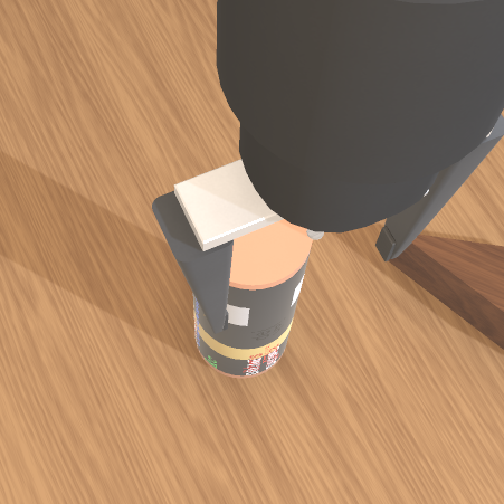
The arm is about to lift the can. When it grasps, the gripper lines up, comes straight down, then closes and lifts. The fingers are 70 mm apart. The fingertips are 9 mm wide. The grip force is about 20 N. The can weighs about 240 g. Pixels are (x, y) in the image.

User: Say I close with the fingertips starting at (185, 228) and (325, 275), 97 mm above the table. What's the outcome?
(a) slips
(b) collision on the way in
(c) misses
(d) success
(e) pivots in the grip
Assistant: d
